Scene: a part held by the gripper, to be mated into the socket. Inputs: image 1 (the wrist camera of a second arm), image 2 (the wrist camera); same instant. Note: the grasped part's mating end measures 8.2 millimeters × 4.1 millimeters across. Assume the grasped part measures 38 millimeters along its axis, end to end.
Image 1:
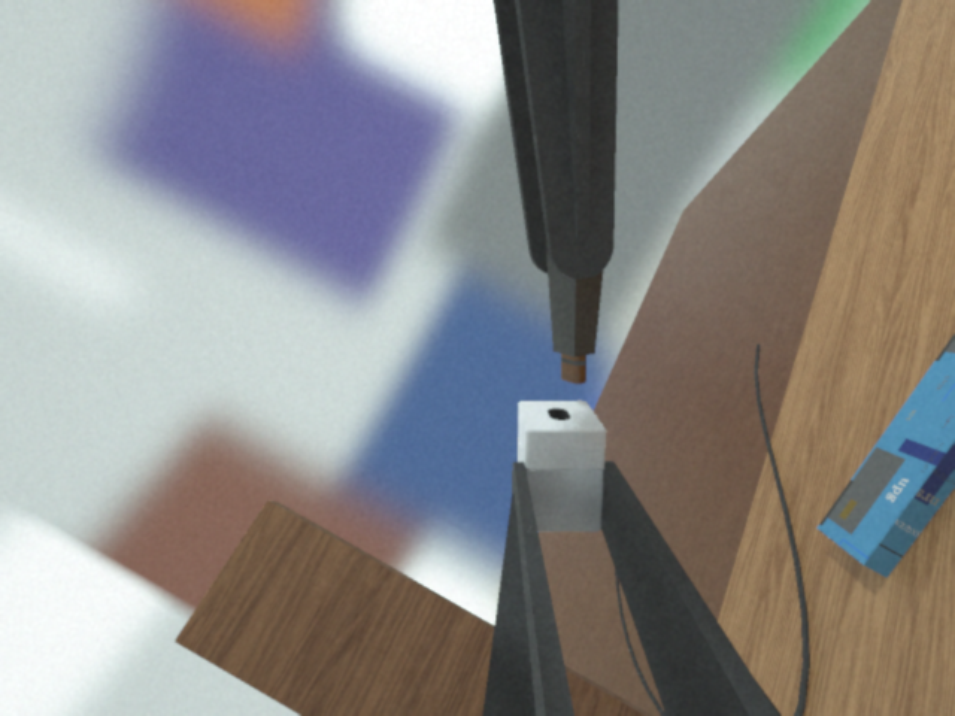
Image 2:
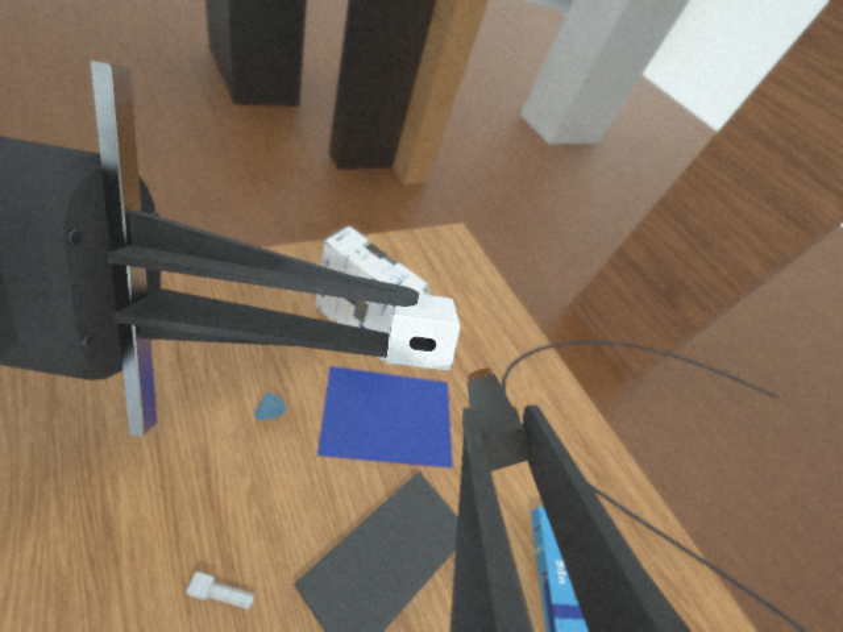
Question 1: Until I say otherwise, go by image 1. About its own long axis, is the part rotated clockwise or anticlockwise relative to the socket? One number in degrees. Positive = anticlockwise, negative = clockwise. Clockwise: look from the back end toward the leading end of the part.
28.9
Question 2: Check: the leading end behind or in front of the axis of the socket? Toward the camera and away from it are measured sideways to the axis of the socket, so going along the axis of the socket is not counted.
behind
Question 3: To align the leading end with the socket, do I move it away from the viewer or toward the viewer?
toward
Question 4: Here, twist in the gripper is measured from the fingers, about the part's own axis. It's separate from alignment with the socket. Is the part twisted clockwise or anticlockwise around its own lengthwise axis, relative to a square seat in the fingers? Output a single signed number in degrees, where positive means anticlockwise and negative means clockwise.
17.4
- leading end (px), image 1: [573, 380]
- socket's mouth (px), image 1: [558, 414]
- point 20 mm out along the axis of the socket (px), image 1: [561, 328]
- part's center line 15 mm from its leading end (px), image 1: [574, 325]
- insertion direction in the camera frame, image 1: [0.01, 0.98, 0.21]
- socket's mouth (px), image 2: [422, 344]
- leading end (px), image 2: [480, 375]
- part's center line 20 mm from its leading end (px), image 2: [491, 409]
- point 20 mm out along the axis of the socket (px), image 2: [424, 375]
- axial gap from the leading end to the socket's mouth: 2.8 mm
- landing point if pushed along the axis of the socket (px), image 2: [478, 370]
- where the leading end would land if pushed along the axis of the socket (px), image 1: [573, 390]
